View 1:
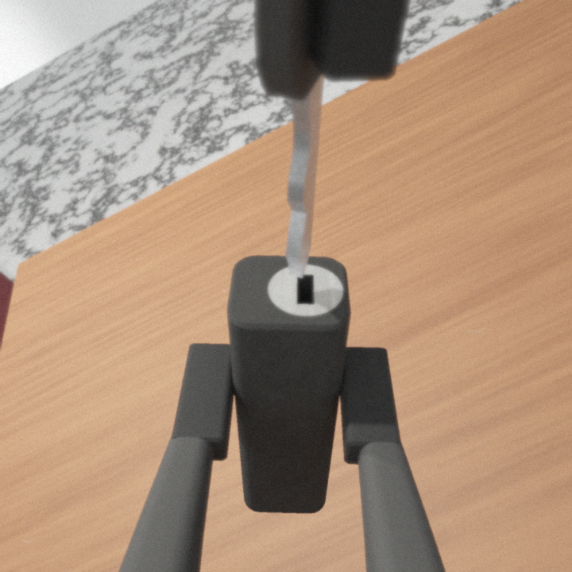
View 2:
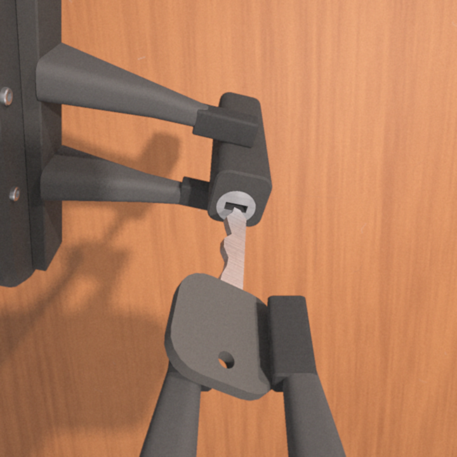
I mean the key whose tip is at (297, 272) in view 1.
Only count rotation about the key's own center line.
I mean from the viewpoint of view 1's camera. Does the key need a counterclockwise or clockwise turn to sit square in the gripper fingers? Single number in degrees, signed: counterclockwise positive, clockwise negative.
32

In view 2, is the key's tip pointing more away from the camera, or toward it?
away

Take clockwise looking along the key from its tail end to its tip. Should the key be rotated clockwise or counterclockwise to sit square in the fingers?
counterclockwise

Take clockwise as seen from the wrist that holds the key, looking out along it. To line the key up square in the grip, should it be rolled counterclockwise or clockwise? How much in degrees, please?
counterclockwise, 32°
